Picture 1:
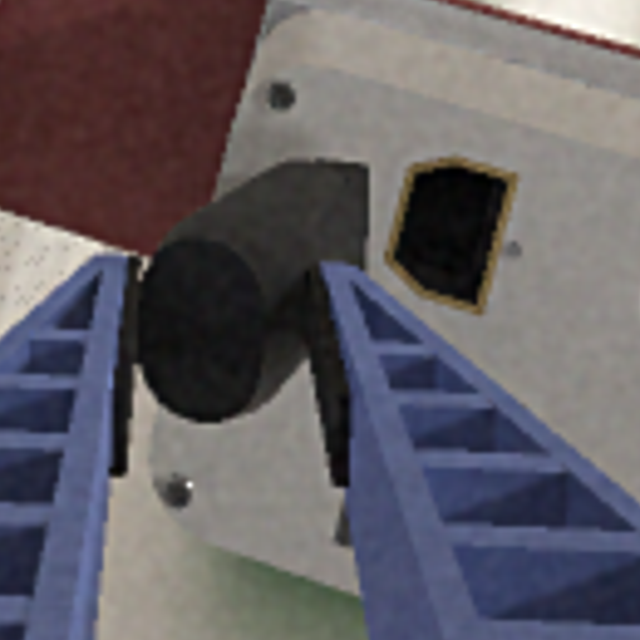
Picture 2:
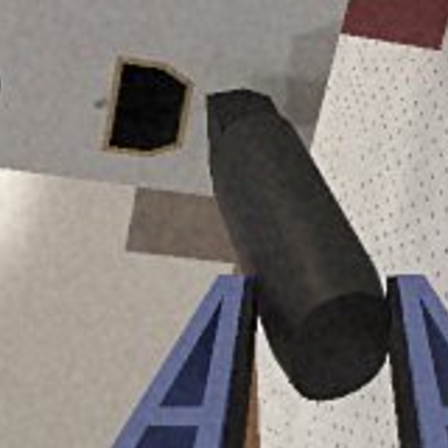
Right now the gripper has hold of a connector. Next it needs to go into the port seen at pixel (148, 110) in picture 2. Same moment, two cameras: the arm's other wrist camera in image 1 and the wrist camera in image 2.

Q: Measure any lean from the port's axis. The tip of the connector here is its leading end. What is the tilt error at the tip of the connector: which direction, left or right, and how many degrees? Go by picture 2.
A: Left, 14°
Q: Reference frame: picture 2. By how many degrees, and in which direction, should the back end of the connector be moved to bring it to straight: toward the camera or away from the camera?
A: 3°, toward the camera
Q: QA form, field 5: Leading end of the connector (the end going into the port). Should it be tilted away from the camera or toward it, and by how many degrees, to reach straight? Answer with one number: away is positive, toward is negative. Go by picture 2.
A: 3°
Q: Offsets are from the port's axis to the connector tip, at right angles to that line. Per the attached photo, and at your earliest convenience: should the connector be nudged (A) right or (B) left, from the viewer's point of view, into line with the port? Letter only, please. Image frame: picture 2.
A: B
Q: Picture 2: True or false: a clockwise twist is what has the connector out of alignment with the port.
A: False
